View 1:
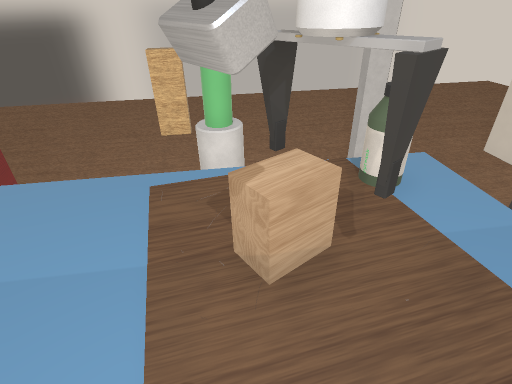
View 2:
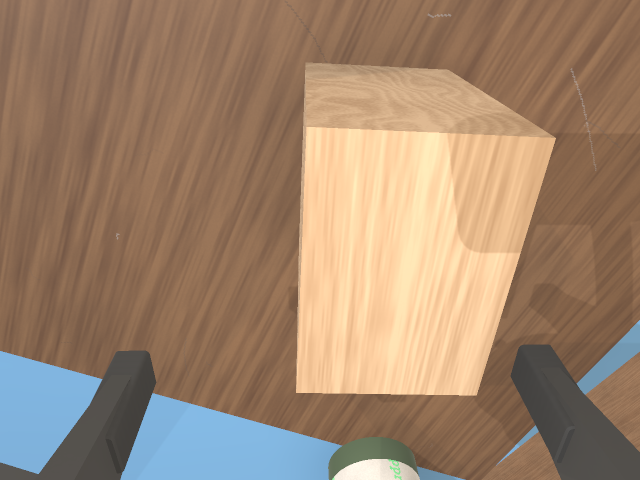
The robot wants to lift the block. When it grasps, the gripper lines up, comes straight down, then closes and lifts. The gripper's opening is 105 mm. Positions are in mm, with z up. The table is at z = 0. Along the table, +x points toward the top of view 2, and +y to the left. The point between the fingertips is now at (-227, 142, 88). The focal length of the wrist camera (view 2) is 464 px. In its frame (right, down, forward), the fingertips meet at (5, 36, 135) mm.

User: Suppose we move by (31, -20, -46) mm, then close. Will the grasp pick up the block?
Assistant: Yes.

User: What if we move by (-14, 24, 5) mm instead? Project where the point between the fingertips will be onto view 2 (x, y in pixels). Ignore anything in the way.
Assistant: (256, 411)

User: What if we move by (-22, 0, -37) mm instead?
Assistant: (329, 336)

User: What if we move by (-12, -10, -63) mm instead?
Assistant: (349, 276)

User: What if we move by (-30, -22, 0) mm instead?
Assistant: (400, 431)
